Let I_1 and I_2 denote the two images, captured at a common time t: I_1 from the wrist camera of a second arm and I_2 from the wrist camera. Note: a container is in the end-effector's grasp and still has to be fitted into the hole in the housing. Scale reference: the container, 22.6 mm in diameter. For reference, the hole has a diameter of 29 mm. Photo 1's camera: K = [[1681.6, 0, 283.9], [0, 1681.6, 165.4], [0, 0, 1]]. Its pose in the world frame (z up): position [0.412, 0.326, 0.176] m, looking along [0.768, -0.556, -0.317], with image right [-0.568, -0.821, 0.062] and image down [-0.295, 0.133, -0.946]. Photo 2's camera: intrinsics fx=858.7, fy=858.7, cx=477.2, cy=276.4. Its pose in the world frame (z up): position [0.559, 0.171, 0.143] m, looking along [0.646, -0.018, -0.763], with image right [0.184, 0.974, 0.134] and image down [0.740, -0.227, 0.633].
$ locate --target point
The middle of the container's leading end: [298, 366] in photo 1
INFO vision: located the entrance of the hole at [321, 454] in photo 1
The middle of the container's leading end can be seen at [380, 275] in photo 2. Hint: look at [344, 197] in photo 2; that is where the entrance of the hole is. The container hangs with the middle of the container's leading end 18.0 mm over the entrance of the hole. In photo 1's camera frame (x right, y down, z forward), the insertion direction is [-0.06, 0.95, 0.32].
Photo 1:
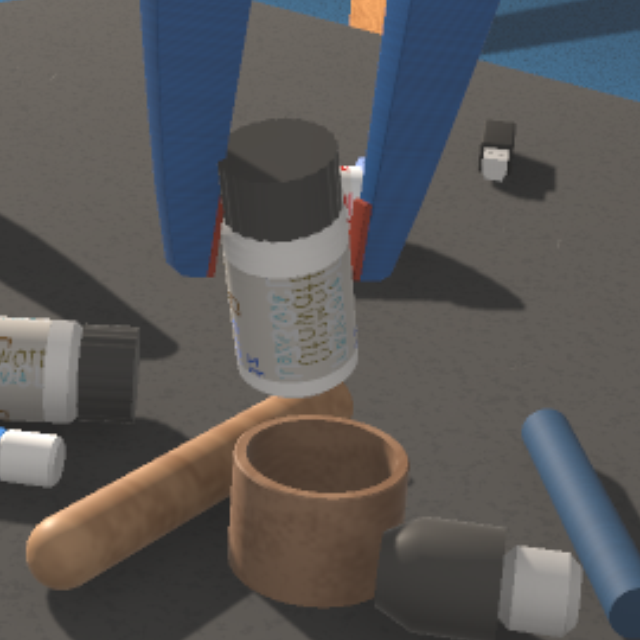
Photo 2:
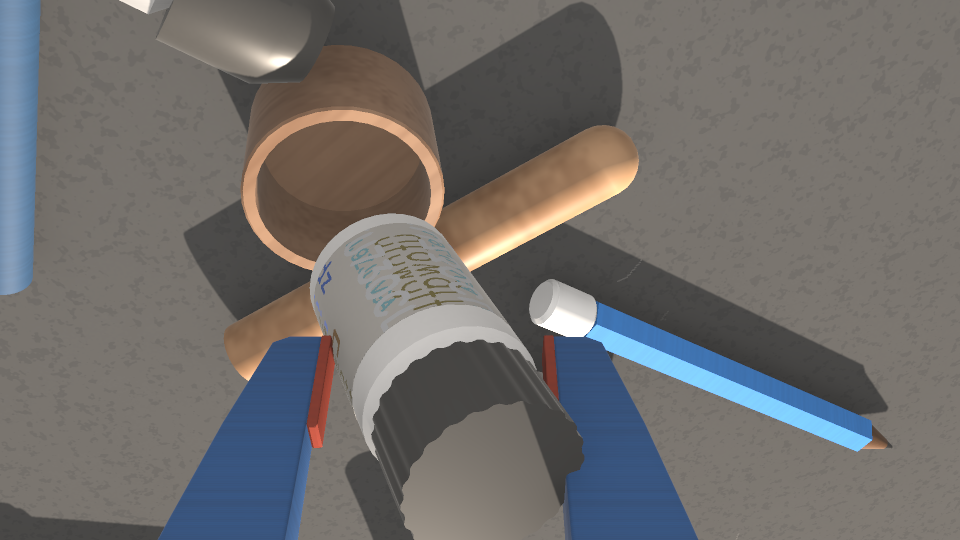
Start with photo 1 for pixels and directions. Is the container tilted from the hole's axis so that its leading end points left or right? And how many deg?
Right, 7.7°
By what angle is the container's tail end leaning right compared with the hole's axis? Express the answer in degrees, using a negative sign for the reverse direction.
-7.7
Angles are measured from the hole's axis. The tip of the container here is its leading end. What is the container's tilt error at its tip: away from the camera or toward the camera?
The tip is off by 13.8° away from the camera.
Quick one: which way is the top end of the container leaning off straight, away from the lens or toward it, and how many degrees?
Toward the lens, 13.8°
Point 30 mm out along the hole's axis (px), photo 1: [333, 309]
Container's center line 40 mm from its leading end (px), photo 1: [280, 186]
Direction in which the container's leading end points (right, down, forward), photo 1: [0.08, 0.85, 0.53]
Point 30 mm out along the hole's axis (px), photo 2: [347, 318]
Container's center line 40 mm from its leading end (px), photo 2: [471, 438]
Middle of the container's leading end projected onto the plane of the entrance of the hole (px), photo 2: [375, 207]
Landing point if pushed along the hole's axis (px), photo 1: [292, 452]
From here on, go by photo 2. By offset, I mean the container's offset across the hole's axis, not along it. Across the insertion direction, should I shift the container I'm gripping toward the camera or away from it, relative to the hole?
I should shift it toward the camera.
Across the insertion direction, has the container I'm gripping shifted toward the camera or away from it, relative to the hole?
It has shifted away from the camera.
